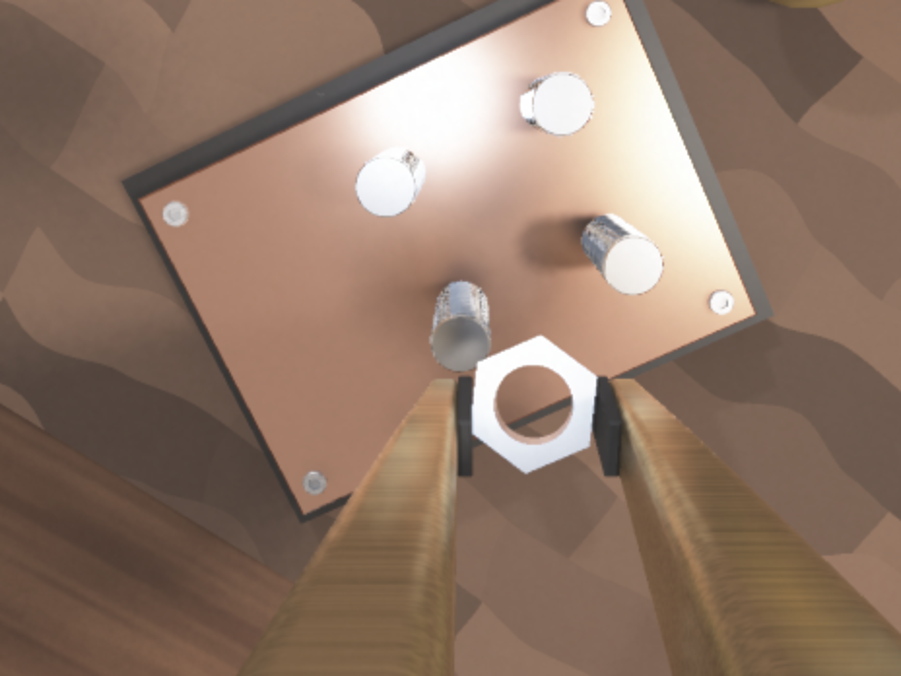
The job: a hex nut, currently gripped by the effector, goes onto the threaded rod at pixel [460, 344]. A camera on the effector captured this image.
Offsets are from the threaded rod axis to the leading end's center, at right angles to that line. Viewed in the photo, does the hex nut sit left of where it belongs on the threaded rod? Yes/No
No
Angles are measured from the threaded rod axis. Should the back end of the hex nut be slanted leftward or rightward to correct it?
It should be slanted rightward.
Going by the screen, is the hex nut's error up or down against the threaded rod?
The error is down on the screen.
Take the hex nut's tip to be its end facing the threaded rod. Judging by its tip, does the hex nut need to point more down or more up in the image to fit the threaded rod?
up
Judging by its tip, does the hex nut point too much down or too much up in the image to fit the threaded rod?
down
